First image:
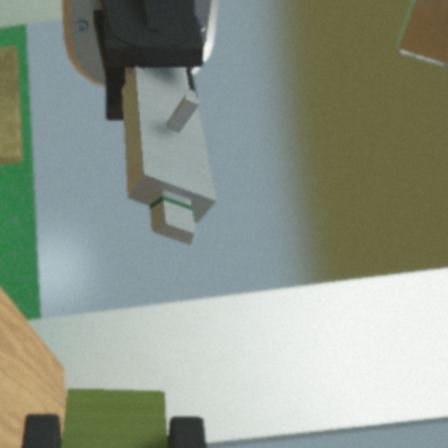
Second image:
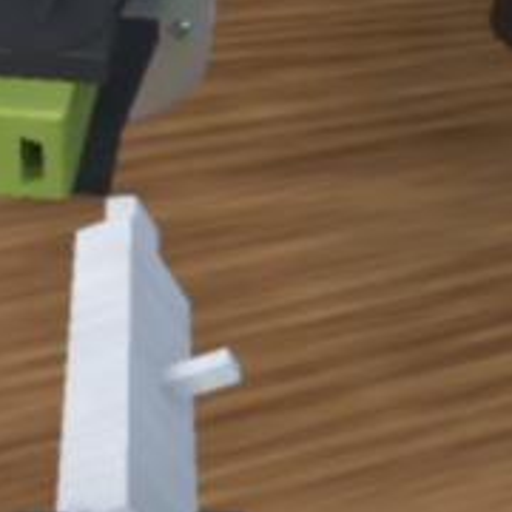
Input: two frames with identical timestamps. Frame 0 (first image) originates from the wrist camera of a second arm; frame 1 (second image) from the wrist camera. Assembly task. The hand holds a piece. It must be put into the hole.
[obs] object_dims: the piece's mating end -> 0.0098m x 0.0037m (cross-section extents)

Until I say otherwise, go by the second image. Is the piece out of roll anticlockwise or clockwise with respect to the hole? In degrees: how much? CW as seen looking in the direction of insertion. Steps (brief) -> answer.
Across its tip, its midline runs from (123, 220) to (145, 212)
Matched to the hole, that would run from (122, 215) to (147, 216)
So it's rolled about 26° anticlockwise
Final answer: anticlockwise, 26 degrees
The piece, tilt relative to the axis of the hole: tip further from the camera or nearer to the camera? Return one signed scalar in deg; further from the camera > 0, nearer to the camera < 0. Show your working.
Tip at (134, 216)
30 mm back along its center line: (132, 382)
If it were straight, that would be at (107, 374)
The difference has a component of 3.8 px further from the camera
At about 5.79 px/mm, that's 3.8 / 5.79 = 0.7 mm
Its rear end leans asin(0.7 / 30) = 1° that way, so its tip points nearer to the camera
Final answer: -1
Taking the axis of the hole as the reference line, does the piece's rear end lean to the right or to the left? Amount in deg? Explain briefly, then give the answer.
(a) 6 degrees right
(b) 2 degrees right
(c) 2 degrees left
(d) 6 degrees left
Tip at (134, 216)
30 mm back along its center line: (132, 382)
If it were straight, that would be at (107, 374)
The difference has a component of 26.9 px to the right
At about 8.29 px/mm, that's 26.9 / 8.29 = 3.2 mm
Its rear end leans asin(3.2 / 30) = 6° that way, so its tip points to the left
Final answer: a
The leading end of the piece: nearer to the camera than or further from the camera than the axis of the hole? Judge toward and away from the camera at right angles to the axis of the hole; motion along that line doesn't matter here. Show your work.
The second image: tip at (134, 216), hole at (32, 161)
The first image: tip at (176, 233), hole at (112, 404)
Let g be the gap along the axis, d the offset away from the second image's camera, and s the offset to the right in the second image
s ≈ 17.4 mm
In the second image it looks 3.2 mm out along the axis: 0.62 g + 0.78 d - 0.06 s = 3.2
In the first image it looks 34.5 mm out along the axis: 0.82 g - 0.12 d + 0.55 s = 34.5
Solving: g = 27.9 mm, d = -16.8 mm
Final answer: nearer
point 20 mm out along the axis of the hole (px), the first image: (115, 326)
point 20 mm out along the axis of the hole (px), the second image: (8, 237)
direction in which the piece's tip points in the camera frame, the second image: [-0.01, -0.59, 0.81]
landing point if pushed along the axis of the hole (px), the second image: (153, 108)
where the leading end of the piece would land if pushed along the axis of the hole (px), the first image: (185, 337)
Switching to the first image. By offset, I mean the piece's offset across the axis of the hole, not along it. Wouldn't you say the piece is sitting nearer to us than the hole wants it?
Yes
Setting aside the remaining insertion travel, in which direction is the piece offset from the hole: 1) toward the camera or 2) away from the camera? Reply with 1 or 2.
1
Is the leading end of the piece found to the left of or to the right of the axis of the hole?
right
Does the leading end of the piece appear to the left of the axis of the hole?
no
